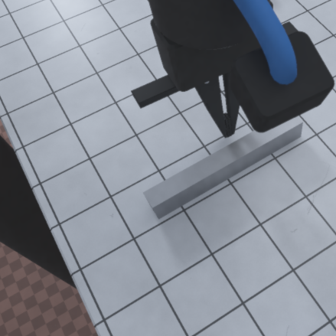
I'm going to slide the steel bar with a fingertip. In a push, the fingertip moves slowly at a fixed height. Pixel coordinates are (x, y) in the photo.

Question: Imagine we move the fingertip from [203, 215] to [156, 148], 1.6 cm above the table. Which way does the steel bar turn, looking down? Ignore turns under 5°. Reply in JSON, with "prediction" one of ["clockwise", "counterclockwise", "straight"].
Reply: {"prediction": "clockwise"}
